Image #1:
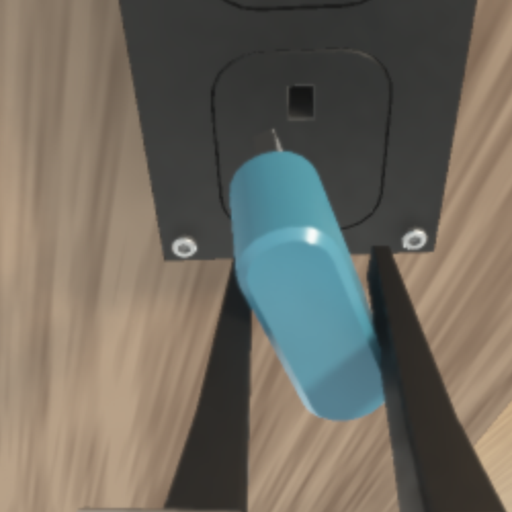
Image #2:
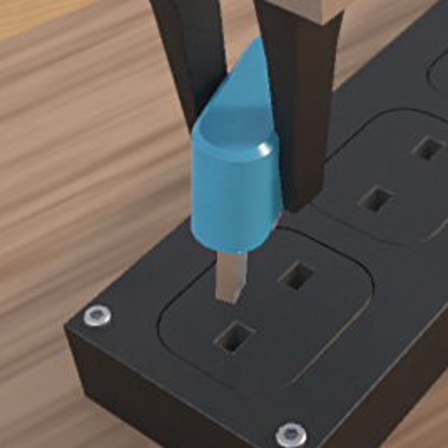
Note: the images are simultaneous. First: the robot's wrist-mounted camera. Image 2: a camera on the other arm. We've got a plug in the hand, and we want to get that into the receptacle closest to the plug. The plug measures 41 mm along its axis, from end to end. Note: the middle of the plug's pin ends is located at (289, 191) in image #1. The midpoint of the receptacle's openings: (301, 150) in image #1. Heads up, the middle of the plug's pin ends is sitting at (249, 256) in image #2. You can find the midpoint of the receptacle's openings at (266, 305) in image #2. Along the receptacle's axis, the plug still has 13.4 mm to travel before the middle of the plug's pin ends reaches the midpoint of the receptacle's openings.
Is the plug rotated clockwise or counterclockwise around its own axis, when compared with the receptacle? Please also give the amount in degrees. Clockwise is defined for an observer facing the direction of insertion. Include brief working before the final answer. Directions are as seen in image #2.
Across its leading end, its midline runs from (240, 254) to (258, 259)
Matched to the receptacle, that would run from (242, 252) to (257, 261)
So it's rolled about 19° counterclockwise
=> Counterclockwise, 19°
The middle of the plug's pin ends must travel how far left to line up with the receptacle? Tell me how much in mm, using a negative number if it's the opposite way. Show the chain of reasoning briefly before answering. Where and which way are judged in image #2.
Leading end at (249, 256), receptacle at (266, 305)
Gap along the axis ≈ 13.4 mm
Pushed straight in, it lands at (253, 300)
Its miss has a component of 12.4 px left
Scale that way ≈ 4.61 px/mm
Offset = 12.4 / 4.61 = 2.7 mm
=> -2.7
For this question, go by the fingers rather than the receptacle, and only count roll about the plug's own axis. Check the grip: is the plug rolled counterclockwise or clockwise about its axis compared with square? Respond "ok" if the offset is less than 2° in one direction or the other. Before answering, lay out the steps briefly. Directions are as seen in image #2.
Across its leading end, its midline runs from (240, 254) to (258, 259)
Square in the fingers, that would run from (242, 252) to (256, 261)
So it's rolled about 22° counterclockwise
=> Counterclockwise
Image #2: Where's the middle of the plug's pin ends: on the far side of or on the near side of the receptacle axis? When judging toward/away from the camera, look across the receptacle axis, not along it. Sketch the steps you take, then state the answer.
Image #2: leading end at (249, 256), receptacle at (266, 305)
Image #1: leading end at (289, 191), receptacle at (301, 150)
Let g be the gap along the axis, d the offset away from image #2's camera, and s the offset to the right in image #2
s ≈ -2.7 mm
In image #2 it looks 10.2 mm out along the axis: 0.67 g + 0.74 d + 0.01 s = 10.2
In image #1 it looks 7.7 mm out along the axis: 0.55 g - 0.66 d - 0.51 s = 7.7
Solving: g = 13.5 mm, d = 1.6 mm
=> Far side
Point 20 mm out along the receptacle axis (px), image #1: (307, 209)
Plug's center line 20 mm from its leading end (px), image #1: (302, 253)
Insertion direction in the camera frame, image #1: [0.00, -0.65, 0.76]
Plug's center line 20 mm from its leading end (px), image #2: (254, 181)
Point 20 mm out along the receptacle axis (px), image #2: (261, 238)
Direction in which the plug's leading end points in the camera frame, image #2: [-0.06, 0.62, 0.78]
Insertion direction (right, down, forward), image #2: [0.06, 0.61, 0.79]
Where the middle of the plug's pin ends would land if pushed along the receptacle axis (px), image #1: (286, 153)
